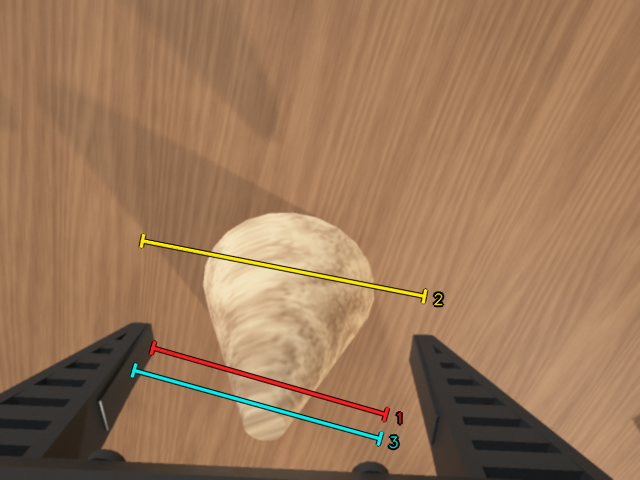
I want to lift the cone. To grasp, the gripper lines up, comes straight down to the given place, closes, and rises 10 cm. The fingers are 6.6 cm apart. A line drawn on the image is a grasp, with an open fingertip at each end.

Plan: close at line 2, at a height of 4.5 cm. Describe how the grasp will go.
The fingers miss it, and close on air.
